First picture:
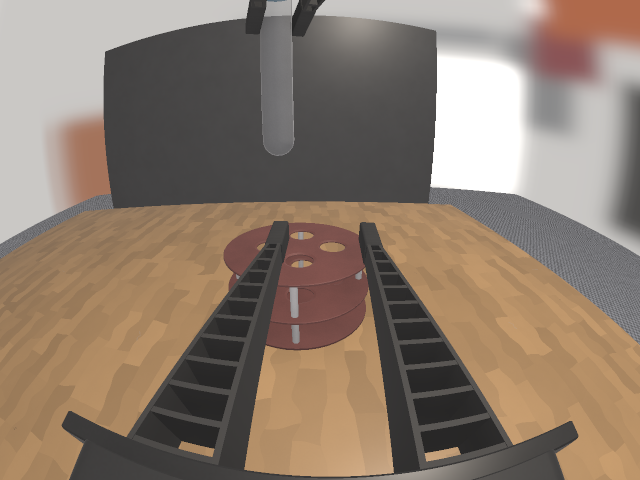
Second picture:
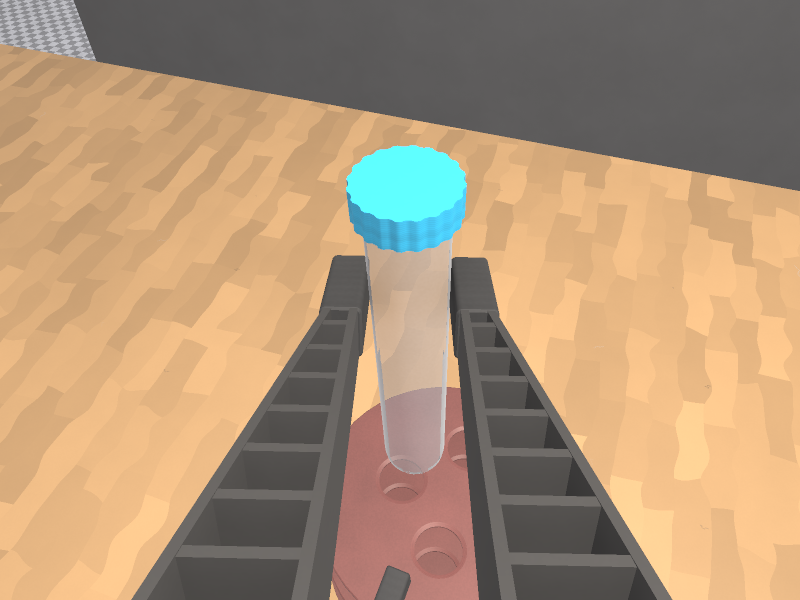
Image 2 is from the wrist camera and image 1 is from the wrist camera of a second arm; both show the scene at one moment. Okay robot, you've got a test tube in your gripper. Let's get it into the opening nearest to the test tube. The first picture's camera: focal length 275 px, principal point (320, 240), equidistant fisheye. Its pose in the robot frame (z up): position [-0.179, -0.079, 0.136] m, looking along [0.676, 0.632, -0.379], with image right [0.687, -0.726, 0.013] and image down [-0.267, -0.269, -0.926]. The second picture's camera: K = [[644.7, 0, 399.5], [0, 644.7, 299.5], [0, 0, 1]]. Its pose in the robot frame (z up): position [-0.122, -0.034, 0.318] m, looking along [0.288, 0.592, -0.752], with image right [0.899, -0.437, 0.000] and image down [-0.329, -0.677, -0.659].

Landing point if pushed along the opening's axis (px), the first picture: (282, 259)

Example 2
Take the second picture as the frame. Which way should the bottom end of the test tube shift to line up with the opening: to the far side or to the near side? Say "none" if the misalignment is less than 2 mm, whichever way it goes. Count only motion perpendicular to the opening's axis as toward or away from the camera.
Near side

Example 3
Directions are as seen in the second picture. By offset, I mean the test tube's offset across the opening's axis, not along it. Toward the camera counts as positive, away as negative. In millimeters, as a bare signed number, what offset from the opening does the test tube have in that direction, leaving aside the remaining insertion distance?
-3.6

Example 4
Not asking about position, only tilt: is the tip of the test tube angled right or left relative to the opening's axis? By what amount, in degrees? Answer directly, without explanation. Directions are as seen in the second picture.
Right, 2°
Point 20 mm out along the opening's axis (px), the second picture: (441, 530)
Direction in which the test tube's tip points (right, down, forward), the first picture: [0.02, 0.92, 0.39]
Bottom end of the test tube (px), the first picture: (279, 155)
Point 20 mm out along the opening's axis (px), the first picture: (299, 232)
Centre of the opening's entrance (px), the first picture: (299, 259)
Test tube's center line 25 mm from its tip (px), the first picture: (277, 115)
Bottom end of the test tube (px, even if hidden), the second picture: (414, 457)
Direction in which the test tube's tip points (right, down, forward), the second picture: [0.03, 0.66, 0.75]
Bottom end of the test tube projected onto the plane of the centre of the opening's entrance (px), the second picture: (411, 537)
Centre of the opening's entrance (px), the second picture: (438, 549)

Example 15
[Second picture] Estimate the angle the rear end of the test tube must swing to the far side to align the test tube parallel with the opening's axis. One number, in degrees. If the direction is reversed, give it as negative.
0

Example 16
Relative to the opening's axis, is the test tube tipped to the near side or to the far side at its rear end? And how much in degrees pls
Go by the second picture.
0°
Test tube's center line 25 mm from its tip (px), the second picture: (413, 418)

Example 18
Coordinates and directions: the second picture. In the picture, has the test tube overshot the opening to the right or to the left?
It has overshot to the left.

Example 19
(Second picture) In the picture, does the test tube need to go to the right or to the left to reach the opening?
It needs to go to the right.

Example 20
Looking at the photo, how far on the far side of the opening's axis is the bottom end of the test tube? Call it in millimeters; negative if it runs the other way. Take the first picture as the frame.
2.0

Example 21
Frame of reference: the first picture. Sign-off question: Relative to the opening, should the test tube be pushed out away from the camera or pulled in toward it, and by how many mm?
In toward the camera, 2.0 mm
